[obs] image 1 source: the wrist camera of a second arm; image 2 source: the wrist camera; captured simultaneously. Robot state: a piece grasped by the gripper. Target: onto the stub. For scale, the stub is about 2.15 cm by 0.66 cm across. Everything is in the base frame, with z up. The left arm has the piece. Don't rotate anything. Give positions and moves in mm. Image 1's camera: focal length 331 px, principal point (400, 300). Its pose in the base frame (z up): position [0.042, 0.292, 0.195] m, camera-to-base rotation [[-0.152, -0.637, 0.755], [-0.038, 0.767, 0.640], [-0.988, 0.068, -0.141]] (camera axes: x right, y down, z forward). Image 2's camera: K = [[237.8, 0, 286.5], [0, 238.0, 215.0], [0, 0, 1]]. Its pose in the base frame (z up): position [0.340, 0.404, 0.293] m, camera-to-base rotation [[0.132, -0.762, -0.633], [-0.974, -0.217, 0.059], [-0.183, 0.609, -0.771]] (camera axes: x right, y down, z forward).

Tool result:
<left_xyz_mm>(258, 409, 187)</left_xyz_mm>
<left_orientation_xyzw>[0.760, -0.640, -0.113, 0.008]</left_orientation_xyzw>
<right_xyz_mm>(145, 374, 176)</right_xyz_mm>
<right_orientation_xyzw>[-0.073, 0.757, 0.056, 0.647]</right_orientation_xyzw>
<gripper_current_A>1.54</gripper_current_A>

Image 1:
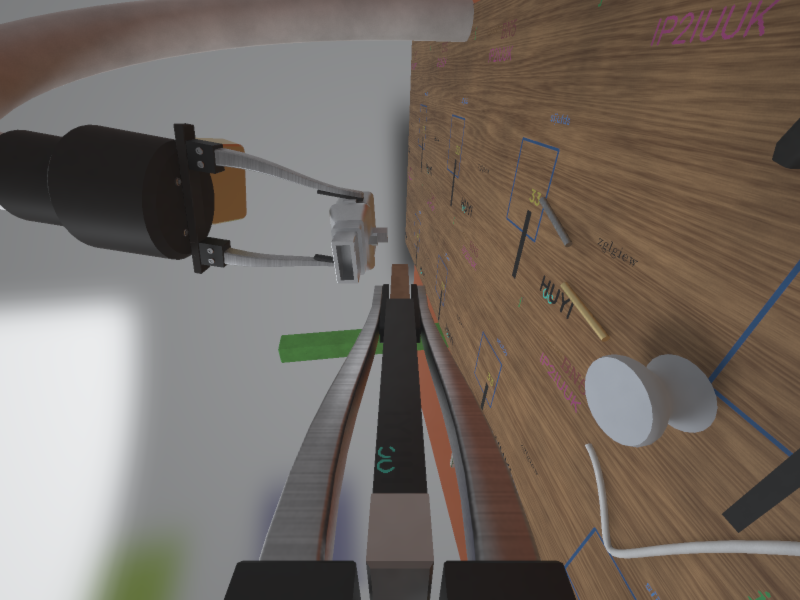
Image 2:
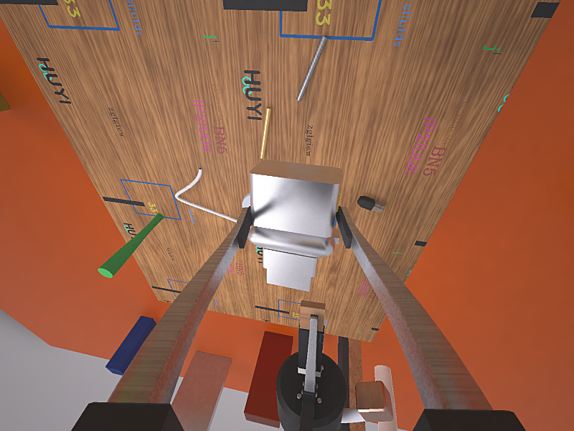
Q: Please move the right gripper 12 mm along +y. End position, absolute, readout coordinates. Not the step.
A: (145, 386, 176)
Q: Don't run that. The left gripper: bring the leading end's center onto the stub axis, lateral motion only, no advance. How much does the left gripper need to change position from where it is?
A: (-2, -15, -32)
